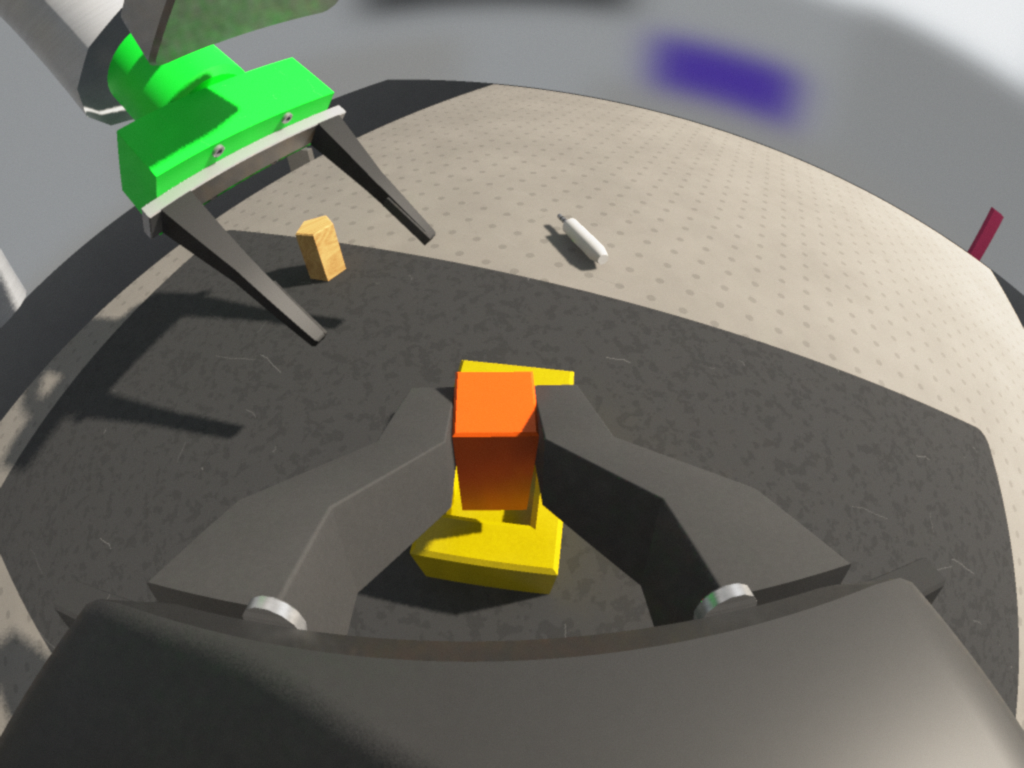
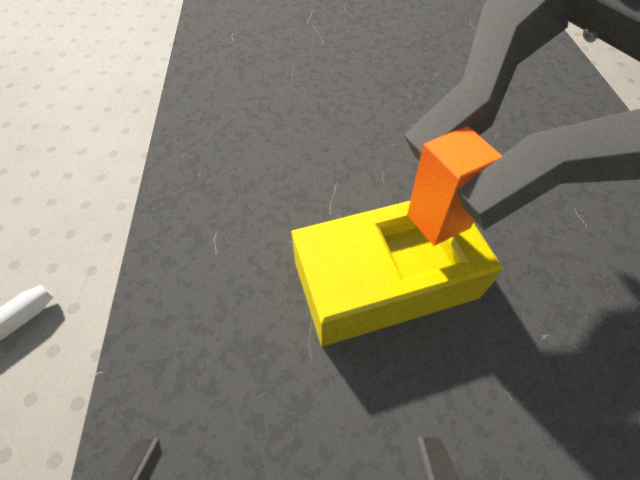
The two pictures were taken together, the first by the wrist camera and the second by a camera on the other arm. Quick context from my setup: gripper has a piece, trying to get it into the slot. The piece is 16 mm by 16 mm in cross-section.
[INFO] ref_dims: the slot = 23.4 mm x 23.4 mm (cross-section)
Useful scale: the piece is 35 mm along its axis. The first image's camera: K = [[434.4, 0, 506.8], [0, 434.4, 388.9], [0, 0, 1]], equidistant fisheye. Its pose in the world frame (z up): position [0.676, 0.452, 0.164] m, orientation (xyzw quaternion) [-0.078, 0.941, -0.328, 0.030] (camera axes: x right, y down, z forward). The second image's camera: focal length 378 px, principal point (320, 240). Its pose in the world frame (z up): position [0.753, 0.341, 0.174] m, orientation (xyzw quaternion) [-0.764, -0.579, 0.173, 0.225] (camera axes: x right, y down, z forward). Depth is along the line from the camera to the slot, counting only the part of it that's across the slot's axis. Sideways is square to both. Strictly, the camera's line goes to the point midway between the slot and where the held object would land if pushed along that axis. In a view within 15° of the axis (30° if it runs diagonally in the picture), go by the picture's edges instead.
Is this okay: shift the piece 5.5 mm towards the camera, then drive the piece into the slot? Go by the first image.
No. That move goes the wrong way. Swing the piece's tail end 2.2 degrees left, pivoting on its bottom. Twist it 10.2 degrees clockwise, as seen from its tail end. Shift the piece 5.5 mm away from the camera. Then guide it straight in.
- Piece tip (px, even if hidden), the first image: (493, 483)
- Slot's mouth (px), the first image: (494, 480)
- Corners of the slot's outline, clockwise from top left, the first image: (461, 440), (539, 450), (530, 523), (445, 512)
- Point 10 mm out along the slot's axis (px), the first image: (492, 463)
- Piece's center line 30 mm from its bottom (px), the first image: (494, 414)
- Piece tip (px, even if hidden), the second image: (438, 222)
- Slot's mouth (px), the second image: (420, 242)
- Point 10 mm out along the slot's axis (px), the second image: (426, 227)
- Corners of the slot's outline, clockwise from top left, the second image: (379, 225), (434, 211), (463, 260), (404, 276)
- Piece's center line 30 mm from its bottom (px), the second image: (459, 161)
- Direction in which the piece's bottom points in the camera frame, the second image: [0.04, 0.56, 0.83]
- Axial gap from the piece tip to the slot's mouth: 9.5 mm
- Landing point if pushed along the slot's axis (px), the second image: (431, 236)
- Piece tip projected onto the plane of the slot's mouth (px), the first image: (494, 497)
